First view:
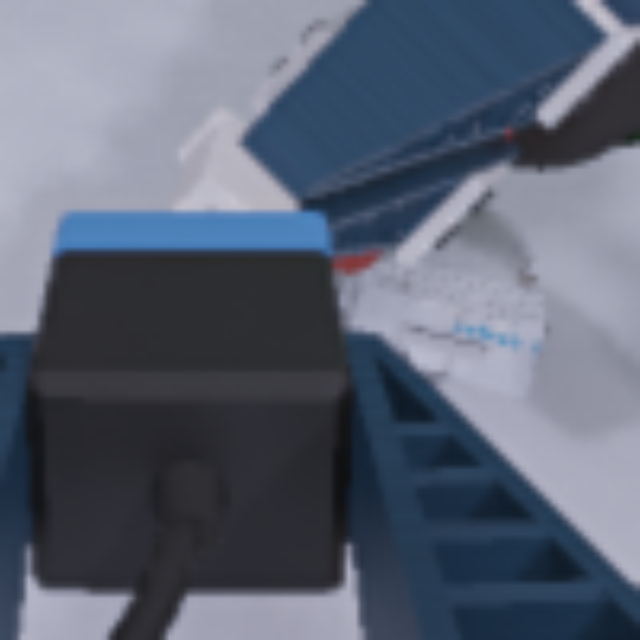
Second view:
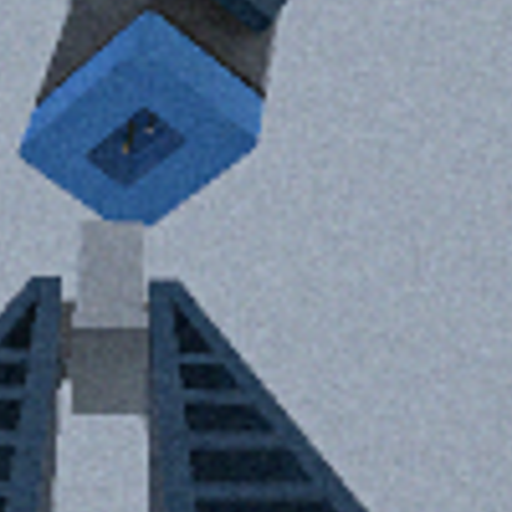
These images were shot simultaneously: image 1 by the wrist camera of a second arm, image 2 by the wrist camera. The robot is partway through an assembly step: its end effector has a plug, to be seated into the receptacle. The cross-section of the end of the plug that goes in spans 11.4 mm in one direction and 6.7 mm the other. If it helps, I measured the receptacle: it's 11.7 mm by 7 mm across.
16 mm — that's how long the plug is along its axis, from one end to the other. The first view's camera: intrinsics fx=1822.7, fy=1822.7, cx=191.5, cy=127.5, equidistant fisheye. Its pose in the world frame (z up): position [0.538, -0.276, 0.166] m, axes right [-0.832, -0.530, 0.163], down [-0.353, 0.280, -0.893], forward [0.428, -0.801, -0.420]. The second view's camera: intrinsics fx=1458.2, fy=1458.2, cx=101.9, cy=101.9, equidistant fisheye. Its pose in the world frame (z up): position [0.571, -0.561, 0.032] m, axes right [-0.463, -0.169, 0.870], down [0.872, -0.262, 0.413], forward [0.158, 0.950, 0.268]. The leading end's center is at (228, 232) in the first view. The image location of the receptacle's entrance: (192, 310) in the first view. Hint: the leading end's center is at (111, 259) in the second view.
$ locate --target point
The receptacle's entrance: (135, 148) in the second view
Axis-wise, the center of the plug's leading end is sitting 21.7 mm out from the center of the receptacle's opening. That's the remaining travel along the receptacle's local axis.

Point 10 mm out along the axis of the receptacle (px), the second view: (120, 206)
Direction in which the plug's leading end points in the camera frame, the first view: [-0.13, 0.43, -0.89]
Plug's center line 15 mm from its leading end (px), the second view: (109, 367)
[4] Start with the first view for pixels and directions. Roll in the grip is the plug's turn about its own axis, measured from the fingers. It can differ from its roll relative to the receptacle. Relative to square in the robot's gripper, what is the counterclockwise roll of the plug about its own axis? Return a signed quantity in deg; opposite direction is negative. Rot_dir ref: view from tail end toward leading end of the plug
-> 0.0
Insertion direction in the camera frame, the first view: [-0.01, 0.32, -0.95]
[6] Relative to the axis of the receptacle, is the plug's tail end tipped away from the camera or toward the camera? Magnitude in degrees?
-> Toward, 7.0 deg
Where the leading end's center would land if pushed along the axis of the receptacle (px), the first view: (231, 323)
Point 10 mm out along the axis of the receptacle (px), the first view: (193, 266)
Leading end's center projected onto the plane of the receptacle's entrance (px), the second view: (145, 127)
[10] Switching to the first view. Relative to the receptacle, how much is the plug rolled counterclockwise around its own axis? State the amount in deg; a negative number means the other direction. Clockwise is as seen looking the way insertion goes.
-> +38.6
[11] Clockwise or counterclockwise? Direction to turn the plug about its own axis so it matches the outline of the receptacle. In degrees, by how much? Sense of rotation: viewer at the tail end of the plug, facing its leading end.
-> Clockwise, 38.6 deg
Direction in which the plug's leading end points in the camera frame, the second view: [0.01, -0.62, 0.79]
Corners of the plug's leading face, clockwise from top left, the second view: (79, 218), (144, 220), (141, 297), (79, 296)
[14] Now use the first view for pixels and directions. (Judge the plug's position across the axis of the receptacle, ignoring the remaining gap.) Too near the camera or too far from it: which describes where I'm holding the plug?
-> Too far from it.
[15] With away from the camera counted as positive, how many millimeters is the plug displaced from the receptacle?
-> 1.4 mm
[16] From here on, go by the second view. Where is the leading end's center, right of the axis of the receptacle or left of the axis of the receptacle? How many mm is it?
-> Right, 0.5 mm
